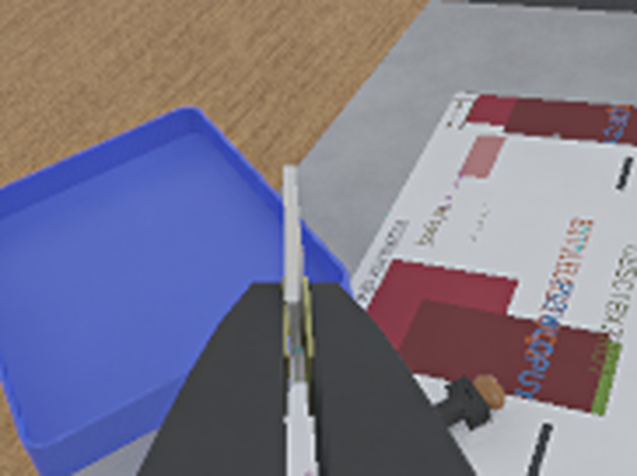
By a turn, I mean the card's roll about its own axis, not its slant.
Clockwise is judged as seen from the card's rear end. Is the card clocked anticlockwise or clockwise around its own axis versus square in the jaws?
Anticlockwise
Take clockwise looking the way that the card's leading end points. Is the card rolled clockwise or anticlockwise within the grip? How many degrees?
5 degrees anticlockwise
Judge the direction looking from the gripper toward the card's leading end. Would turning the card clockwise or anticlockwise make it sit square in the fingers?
Clockwise
